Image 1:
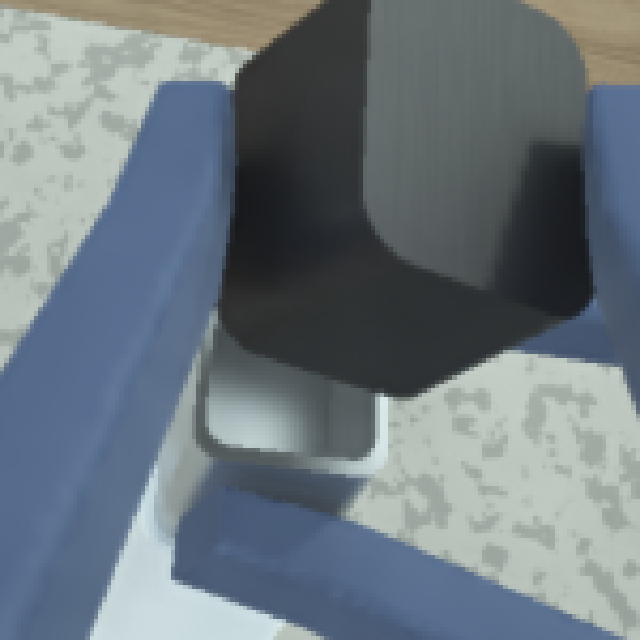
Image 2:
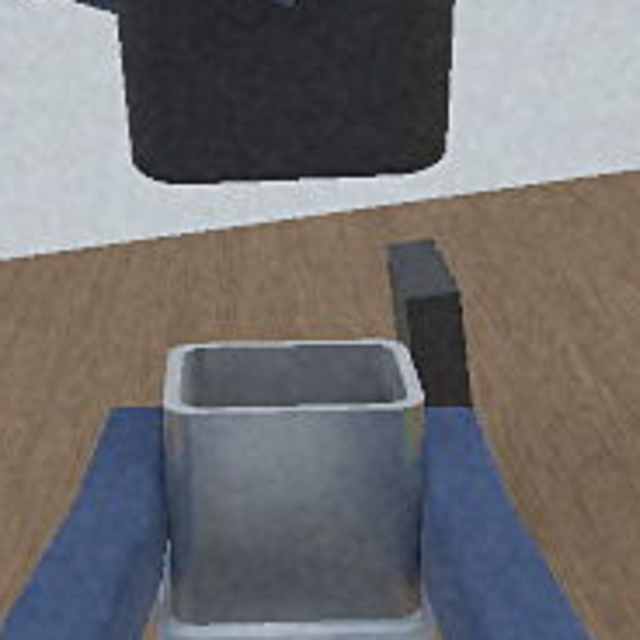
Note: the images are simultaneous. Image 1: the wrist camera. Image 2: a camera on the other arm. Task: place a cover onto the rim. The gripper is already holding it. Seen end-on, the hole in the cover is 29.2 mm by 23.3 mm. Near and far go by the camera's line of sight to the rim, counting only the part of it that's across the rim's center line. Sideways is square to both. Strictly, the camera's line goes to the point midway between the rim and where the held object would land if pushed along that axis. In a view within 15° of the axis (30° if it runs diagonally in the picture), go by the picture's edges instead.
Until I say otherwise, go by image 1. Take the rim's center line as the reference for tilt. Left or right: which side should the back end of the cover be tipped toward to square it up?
Left

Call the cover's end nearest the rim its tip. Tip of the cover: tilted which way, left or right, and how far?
20° to the left

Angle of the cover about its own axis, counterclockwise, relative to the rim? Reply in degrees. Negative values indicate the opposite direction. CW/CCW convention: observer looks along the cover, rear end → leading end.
0

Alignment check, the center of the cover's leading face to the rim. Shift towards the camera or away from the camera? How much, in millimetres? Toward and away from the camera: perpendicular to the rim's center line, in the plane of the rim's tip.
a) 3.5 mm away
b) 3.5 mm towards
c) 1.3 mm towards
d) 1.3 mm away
d

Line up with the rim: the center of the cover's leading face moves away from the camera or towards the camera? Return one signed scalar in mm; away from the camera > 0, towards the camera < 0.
1.3

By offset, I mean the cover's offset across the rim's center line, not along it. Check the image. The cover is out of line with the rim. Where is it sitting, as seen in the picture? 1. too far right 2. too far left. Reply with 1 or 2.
2

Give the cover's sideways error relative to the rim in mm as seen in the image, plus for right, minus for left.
-3.0 mm

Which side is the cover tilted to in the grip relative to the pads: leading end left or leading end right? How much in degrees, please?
37° left
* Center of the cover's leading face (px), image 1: (332, 223)
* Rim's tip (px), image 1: (297, 347)
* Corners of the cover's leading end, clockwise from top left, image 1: (235, 42), (438, 126), (434, 413), (204, 340)
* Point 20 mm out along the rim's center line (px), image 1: (341, 266)
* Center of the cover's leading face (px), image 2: (286, 113)
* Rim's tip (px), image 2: (290, 373)
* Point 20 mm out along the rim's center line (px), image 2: (289, 198)
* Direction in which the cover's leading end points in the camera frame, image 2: [0.02, 0.79, 0.61]
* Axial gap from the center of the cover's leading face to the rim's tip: 28.7 mm
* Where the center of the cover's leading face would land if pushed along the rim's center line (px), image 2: (289, 363)
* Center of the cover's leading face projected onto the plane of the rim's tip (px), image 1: (269, 344)

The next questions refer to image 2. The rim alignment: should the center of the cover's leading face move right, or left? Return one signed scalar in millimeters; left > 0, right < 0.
-0.2
